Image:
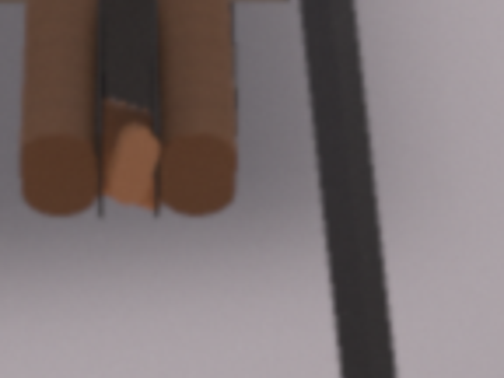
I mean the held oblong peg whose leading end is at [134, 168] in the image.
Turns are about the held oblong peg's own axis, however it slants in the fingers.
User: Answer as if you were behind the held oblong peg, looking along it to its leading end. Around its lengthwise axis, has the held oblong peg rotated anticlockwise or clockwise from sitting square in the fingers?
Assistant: anticlockwise

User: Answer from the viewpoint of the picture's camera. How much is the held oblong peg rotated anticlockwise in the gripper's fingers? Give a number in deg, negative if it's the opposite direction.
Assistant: -18.5

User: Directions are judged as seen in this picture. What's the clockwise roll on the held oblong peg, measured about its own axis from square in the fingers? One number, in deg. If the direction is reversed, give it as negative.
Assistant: 18.5

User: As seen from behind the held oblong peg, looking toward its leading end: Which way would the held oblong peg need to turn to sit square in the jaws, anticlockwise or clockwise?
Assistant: clockwise
